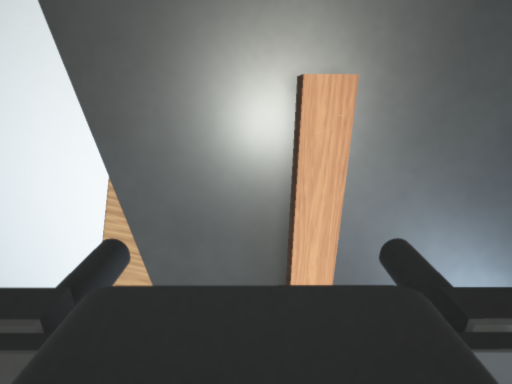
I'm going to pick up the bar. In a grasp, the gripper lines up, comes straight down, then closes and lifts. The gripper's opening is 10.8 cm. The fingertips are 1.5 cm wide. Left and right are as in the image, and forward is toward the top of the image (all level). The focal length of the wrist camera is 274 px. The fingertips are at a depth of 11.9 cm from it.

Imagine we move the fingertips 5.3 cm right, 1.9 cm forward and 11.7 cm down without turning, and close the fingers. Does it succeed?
Yes.
